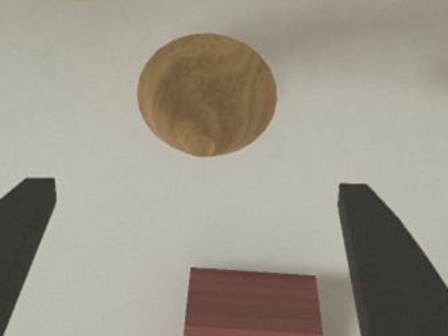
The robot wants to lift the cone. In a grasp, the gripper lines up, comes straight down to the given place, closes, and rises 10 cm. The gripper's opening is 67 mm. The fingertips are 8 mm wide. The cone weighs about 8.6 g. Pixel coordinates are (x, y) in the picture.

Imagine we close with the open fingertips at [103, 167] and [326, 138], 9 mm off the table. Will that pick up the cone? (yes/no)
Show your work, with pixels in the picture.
Way in: clear.
The fingers overlap it by 7 mm from their tips.
They meet a corner or a slope.
That's too steep for friction to hold.
Answer: no
